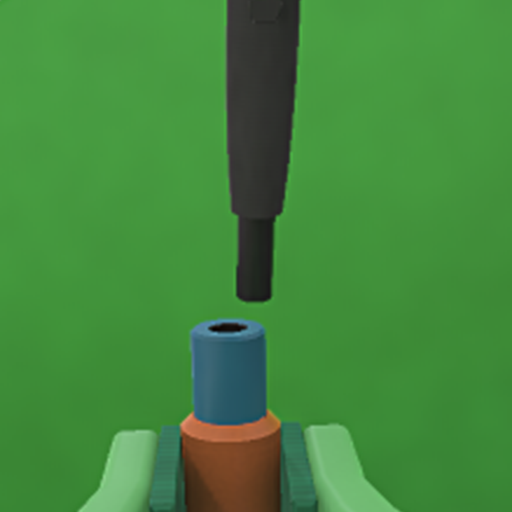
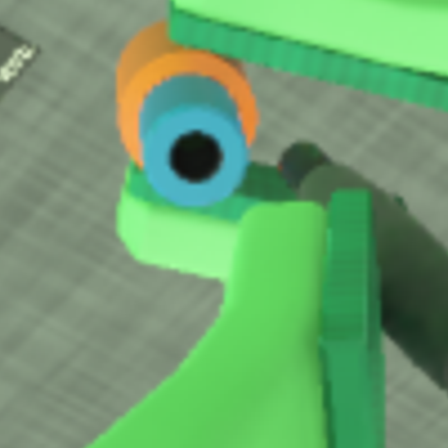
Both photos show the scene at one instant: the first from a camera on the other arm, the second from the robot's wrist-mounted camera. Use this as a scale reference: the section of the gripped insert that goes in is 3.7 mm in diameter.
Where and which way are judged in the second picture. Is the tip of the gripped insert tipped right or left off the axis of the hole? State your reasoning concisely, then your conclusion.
Tip at [301, 163]
30 mm back along its center line: [417, 292]
If it were straight, that would be at [350, 301]
The difference has a component of 67.1 px right
At about 15.96 px/mm, that's 67.1 / 15.96 = 4.2 mm
Its rear end leans asin(4.2 / 30) = 8° that way, so its tip points left
So: left

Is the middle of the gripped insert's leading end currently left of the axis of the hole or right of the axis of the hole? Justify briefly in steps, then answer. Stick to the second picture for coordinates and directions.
Tip at [301, 163], hole at [195, 157]
Gap along the axis ≈ 5.1 mm
Pushed straight in, it lands at [294, 145]
Its miss has a component of 98.7 px right
Scale that way ≈ 12.93 px/mm
Offset = 98.7 / 12.93 = 7.6 mm
So: right
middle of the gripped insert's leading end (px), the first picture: [254, 296]
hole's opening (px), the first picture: [227, 327]
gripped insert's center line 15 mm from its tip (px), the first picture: [259, 146]
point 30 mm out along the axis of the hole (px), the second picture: [221, 290]
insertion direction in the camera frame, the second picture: [-0.16, -0.35, 0.92]
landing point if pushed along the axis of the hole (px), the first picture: [255, 345]
